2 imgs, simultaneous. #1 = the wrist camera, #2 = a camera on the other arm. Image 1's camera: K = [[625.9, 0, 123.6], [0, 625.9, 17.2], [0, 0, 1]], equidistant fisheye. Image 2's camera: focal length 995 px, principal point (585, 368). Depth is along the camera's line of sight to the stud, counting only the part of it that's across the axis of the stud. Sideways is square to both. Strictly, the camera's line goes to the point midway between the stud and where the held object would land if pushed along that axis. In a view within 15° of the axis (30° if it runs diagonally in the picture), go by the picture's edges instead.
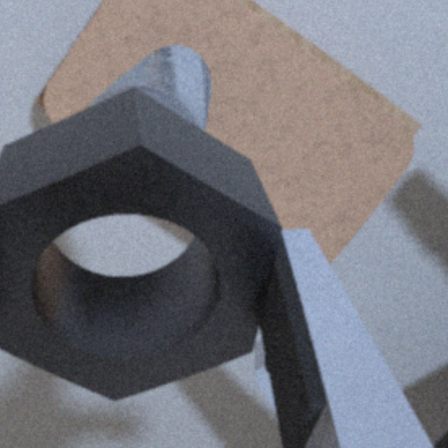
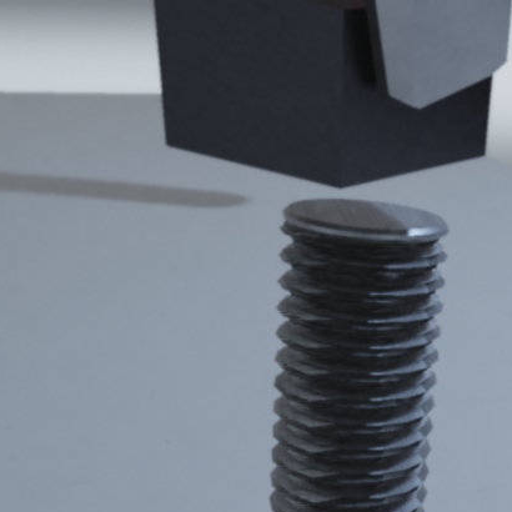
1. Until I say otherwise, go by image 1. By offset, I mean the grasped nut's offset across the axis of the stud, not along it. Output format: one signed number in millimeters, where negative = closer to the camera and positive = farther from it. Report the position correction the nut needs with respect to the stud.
-6

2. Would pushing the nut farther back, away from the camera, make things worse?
Yes

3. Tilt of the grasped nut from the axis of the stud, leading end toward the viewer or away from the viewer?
toward

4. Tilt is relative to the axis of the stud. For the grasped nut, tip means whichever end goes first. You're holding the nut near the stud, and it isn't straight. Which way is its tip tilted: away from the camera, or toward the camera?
toward
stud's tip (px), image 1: (136, 150)
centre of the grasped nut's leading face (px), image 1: (123, 214)
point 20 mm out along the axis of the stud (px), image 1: (113, 191)
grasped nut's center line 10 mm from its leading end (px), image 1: (124, 257)
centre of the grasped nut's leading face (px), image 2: (326, 120)
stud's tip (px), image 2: (367, 213)
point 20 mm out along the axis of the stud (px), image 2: (378, 37)
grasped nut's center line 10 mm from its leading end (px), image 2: (327, 29)
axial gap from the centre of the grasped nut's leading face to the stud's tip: 11 mm
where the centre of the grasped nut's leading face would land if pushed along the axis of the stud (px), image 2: (322, 215)
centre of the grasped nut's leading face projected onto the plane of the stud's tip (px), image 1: (134, 191)

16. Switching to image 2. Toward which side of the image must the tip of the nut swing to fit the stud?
Left
